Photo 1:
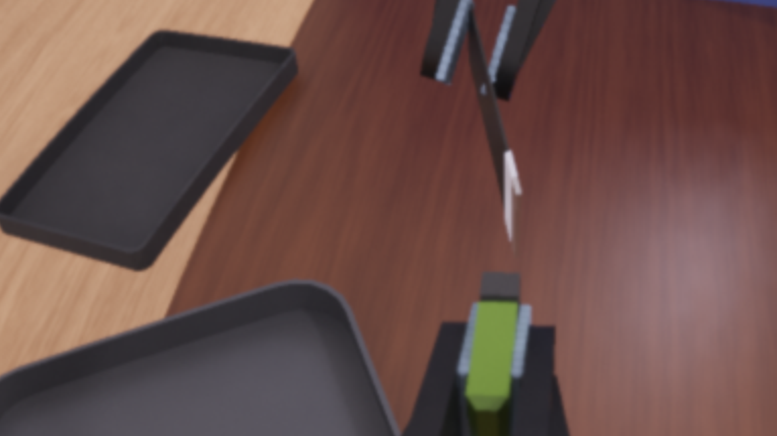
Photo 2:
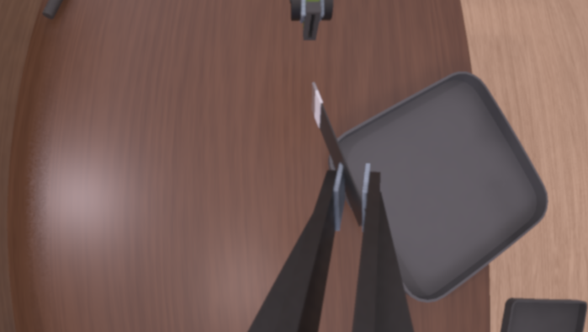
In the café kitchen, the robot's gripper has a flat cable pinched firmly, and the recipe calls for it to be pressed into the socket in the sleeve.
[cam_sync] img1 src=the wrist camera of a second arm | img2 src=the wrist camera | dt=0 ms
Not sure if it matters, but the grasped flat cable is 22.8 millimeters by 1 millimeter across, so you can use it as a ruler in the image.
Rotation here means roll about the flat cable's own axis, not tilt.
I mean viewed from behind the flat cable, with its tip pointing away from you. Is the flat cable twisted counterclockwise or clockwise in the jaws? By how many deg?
Clockwise, 10°
